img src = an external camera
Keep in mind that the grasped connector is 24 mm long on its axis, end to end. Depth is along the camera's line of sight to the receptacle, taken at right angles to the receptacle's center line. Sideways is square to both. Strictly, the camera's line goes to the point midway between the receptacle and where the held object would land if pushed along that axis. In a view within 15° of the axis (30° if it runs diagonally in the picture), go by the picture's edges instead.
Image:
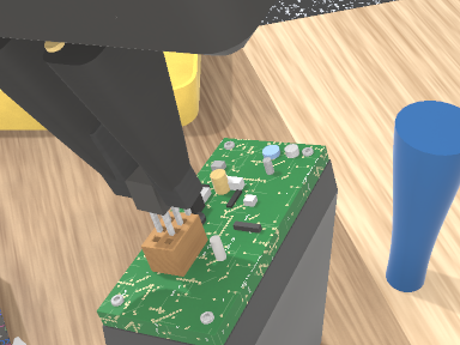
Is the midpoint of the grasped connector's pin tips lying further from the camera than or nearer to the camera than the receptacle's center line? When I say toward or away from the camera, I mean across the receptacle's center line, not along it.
nearer

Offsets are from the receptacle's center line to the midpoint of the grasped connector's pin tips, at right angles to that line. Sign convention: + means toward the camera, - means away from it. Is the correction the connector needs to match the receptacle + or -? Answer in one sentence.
The correction is -.

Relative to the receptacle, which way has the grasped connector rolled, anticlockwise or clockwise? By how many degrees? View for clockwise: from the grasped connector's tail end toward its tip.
5 degrees clockwise

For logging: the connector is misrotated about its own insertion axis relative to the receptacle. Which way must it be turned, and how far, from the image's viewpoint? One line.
counterclockwise 5 degrees

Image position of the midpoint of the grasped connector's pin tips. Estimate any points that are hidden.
[174, 222]

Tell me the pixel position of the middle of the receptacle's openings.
[169, 229]

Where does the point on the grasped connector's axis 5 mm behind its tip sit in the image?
[170, 211]

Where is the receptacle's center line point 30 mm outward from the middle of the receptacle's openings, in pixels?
[141, 161]

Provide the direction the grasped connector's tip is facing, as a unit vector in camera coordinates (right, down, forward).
[0.21, 0.77, 0.60]

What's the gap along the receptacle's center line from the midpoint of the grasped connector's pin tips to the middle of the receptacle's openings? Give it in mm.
3.7 mm

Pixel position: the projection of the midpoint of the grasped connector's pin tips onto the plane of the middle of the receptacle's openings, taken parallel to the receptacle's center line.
[177, 230]

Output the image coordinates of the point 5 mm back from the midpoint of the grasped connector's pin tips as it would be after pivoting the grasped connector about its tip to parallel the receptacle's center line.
[170, 211]
